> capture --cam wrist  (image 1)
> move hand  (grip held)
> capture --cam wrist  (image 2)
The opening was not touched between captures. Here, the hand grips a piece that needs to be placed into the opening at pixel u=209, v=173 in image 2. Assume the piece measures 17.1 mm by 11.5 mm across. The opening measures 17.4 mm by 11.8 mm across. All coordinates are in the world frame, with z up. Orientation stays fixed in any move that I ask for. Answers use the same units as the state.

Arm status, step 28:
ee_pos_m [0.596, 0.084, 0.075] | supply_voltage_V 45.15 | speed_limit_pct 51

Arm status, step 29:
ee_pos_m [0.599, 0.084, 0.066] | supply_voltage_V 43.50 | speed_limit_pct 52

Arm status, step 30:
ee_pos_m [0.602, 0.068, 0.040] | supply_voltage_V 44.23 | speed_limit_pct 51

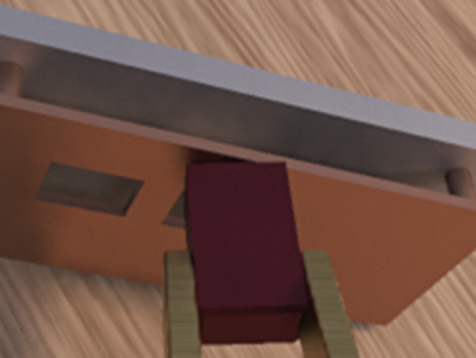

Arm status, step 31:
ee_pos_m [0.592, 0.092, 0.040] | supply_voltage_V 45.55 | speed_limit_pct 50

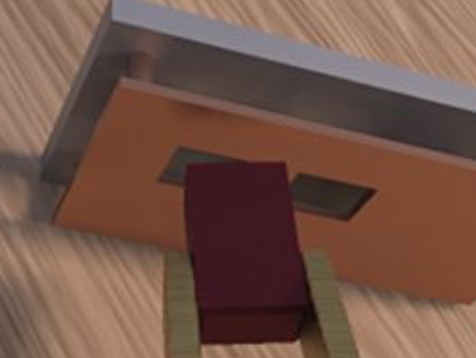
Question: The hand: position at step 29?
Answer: [0.599, 0.084, 0.066]
